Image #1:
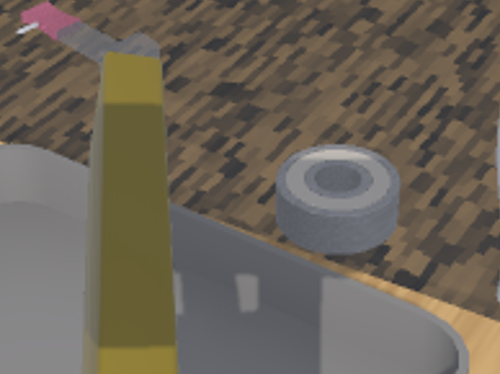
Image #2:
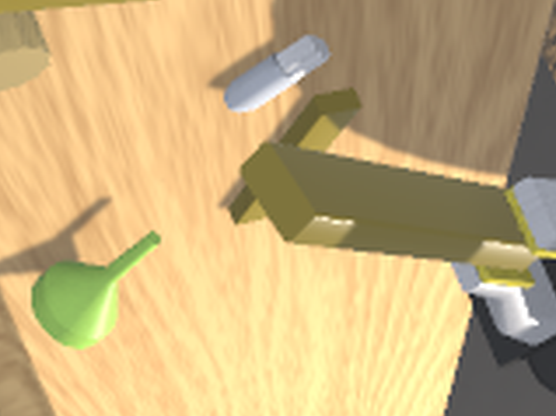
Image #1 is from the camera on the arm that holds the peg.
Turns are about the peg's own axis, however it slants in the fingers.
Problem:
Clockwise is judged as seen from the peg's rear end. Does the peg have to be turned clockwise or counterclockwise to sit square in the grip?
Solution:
Counterclockwise
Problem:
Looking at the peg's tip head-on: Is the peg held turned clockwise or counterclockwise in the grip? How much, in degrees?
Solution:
Counterclockwise, 12°
